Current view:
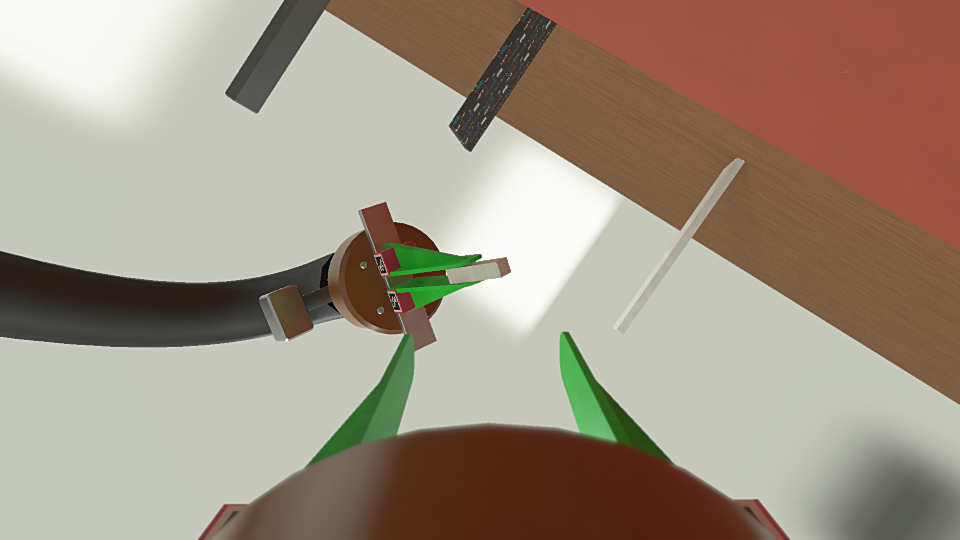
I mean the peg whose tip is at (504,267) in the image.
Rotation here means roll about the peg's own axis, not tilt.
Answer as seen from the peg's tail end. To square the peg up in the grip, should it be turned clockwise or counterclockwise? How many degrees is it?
Counterclockwise, 1.1°
